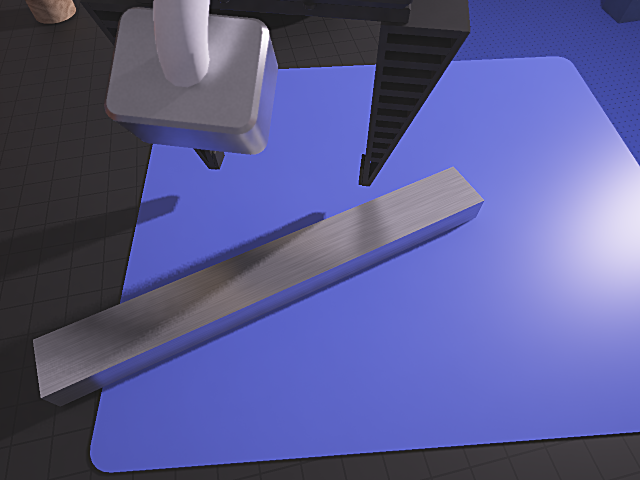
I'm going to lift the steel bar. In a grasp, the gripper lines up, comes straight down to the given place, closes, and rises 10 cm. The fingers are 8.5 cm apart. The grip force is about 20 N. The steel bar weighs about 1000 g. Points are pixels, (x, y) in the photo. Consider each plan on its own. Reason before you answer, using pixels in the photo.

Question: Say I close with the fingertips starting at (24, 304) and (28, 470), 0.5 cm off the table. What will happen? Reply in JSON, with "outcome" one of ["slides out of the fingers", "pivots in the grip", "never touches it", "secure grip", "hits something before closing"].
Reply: Way in: clear.
Between the pads: nothing. They close 0.3 cm to the side of it.
Answer: {"outcome": "never touches it"}

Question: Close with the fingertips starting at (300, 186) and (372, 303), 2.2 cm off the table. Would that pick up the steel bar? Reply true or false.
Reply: Way in: clear.
Between the pads: nothing. They close 0.5 cm short of it.
Answer: false

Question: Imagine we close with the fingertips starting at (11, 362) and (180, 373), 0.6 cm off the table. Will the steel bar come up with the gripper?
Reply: Way in: clear.
The fingers overlap it by 1.1 cm from their tips.
They meet a corner or a slope.
That's too steep for friction to hold.
Answer: No
